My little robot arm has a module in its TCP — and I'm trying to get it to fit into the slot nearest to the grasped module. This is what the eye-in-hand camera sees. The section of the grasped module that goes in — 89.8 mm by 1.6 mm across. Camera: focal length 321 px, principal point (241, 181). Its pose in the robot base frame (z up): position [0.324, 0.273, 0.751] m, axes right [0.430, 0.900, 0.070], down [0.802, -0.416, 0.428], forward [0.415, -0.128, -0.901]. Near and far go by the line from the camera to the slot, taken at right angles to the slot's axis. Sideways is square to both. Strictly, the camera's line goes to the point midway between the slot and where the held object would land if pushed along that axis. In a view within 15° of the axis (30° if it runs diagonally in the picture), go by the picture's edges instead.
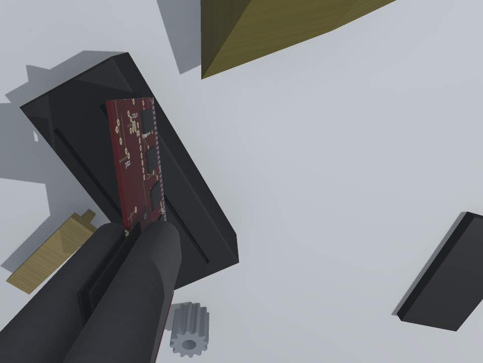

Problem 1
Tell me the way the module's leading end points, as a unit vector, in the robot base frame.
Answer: [0.17, -0.05, -0.98]

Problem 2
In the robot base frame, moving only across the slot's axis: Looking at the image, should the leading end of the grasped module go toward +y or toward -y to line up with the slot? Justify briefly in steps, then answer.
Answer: Move to the right ≈ -1.8 mm, along [0.73, 0.69, 0.00]
Move away from the viewer ≈ 0.0 mm, along [0.69, -0.73, 0.00]
y: -1.8 × 0.69 + 0.0 × -0.73 = -1.2 mm
So: -y

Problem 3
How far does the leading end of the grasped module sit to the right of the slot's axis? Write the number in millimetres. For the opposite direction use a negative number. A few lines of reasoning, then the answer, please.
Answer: Leading end at (162, 203), slot at (161, 193)
Gap along the axis ≈ 7.8 mm
Pushed straight in, it lands at (165, 195)
Its miss has a component of 4.0 px to the right
Scale that way ≈ 2.23 px/mm
Offset = 4.0 / 2.23 = 1.8 mm
So: 1.8

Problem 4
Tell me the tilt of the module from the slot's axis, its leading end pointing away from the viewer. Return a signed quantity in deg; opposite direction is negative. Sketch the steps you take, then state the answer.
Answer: If it were straight, the module would be seen about 31° from end-on
It's seen about 22° from end-on
Its tail end leans 31 - 22 = 9° toward the viewer, so its leading end points away from the viewer
So: 9

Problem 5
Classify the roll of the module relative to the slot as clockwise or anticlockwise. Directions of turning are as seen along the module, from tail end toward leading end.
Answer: Clockwise

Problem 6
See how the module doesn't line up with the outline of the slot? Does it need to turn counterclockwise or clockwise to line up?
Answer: counterclockwise

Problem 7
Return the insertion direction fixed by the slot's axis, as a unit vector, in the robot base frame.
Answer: [0.00, 0.00, -1.00]

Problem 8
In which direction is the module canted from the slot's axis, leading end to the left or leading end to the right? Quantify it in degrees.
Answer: 5° right

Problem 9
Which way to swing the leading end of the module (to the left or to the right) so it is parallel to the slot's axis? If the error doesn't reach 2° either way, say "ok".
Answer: Left
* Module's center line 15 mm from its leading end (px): (155, 216)
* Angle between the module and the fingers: 0°
